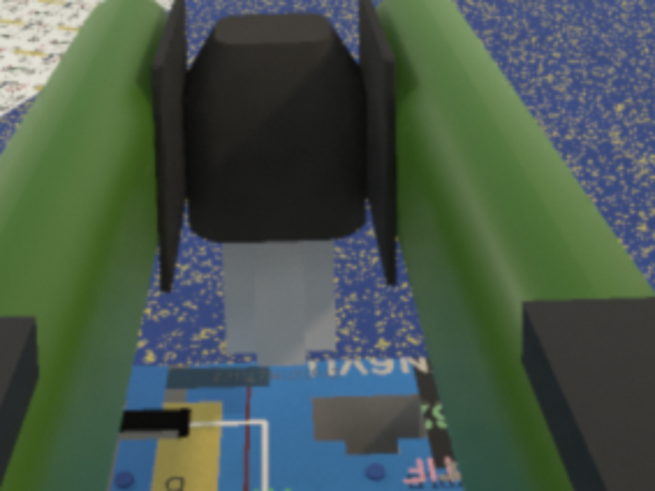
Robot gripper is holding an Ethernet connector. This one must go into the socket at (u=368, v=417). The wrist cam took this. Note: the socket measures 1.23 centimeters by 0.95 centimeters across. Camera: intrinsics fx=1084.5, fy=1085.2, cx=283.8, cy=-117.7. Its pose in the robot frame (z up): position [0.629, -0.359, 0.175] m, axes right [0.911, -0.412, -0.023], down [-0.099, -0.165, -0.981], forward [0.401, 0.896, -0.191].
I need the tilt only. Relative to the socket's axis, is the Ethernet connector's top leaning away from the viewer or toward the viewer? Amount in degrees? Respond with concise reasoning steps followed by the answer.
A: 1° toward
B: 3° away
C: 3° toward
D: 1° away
If it were straight, the Ethernet connector would be seen about 56° from end-on
It's seen about 53° from end-on
Its top leans 56 - 53 = 3° toward the viewer, so its tip points away from the viewer
Final answer: C

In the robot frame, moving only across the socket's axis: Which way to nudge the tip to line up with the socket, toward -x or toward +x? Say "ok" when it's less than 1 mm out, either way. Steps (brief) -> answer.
Move to the right ≈ 9.5 mm, along [0.90, -0.44, 0.00]
Move away from the viewer ≈ -0.1 mm, along [0.44, 0.90, 0.00]
x: 9.5 × 0.9 + -0.1 × 0.44 = 8.5 mm
Final answer: +x

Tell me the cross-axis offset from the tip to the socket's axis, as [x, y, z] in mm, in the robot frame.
[8.5, -4.2, 0.0]

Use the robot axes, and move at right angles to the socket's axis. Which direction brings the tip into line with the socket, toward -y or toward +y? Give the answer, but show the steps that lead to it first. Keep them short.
Move to the right ≈ 9.5 mm, along [0.90, -0.44, 0.00]
Move away from the viewer ≈ -0.1 mm, along [0.44, 0.90, 0.00]
y: 9.5 × -0.44 + -0.1 × 0.9 = -4.3 mm
Final answer: -y

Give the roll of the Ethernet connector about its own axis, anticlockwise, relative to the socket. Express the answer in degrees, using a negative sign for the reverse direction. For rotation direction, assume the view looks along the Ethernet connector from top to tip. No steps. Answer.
0

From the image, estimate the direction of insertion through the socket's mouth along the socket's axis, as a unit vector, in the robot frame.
[0.00, 0.00, -1.00]

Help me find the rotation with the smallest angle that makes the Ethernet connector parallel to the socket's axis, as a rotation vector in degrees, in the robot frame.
[-3, 1, 0]

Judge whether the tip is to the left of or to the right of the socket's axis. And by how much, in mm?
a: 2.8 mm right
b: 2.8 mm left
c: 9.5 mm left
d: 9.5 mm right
c

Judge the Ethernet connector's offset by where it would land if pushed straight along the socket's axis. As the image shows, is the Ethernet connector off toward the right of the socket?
No

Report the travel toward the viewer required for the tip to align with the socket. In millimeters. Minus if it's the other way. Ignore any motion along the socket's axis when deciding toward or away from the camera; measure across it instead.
0.1
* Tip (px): [280, 333]
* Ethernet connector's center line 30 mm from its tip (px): [273, 79]
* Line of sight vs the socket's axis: 53°
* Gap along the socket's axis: 10.2 mm
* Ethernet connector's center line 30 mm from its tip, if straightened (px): [273, 73]
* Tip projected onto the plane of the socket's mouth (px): [282, 416]
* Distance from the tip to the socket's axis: 9.5 mm
